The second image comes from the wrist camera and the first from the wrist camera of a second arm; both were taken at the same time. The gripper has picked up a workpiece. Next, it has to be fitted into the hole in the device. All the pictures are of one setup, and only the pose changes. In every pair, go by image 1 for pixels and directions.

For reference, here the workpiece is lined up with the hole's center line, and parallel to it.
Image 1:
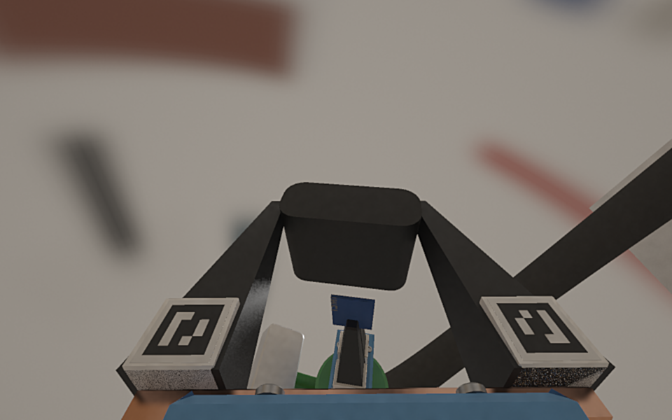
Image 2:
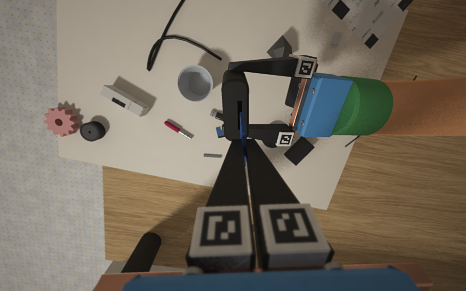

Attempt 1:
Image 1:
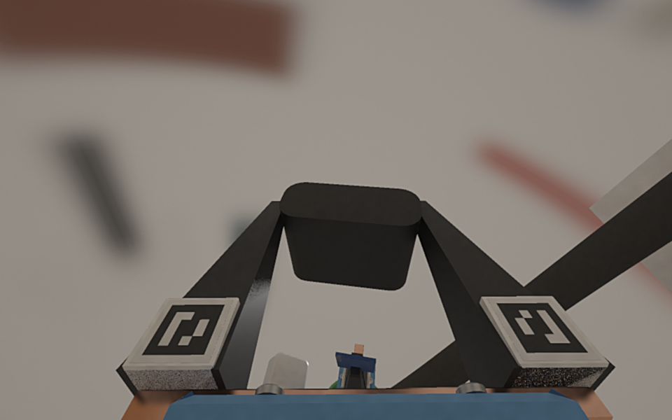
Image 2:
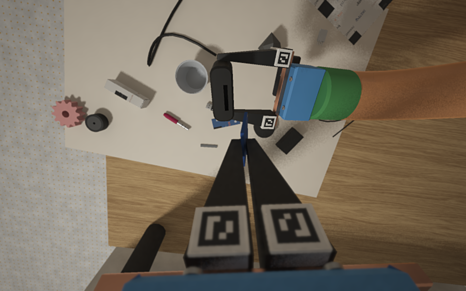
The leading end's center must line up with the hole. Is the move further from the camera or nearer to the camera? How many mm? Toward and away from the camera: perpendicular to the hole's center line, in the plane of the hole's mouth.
further, 15.9 mm

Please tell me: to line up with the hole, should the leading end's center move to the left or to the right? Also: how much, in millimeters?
left, 2.5 mm

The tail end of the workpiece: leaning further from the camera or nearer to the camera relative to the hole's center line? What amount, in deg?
further, 8 degrees

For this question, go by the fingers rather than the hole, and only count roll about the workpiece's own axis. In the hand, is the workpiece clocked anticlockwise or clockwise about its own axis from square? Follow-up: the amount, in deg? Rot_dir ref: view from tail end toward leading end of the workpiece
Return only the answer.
anticlockwise, 1 degree

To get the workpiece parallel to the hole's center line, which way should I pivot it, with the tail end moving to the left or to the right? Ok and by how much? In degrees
left, 1 degree

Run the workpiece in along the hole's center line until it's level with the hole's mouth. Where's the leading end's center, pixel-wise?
[357, 305]

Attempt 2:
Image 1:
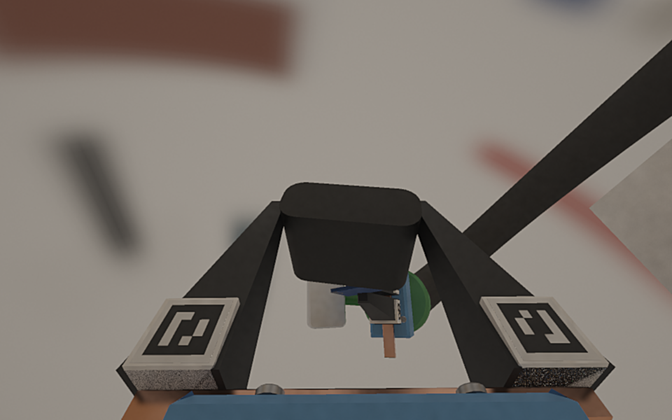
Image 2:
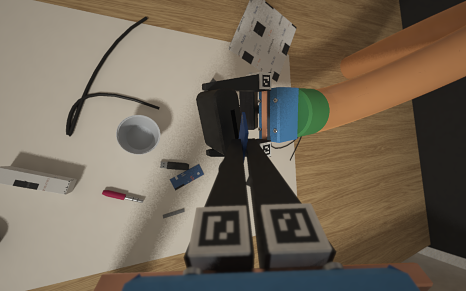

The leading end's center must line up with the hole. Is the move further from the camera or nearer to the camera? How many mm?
nearer, 1.9 mm

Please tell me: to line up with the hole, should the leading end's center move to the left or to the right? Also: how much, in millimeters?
right, 0.6 mm

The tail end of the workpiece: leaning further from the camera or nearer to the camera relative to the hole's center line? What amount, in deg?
further, 28 degrees

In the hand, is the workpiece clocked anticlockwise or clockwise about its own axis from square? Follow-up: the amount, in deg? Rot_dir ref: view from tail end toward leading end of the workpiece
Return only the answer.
clockwise, 8 degrees

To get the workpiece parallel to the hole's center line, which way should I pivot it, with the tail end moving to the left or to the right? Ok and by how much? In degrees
left, 16 degrees

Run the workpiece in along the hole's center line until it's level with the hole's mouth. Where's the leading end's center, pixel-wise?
[351, 271]
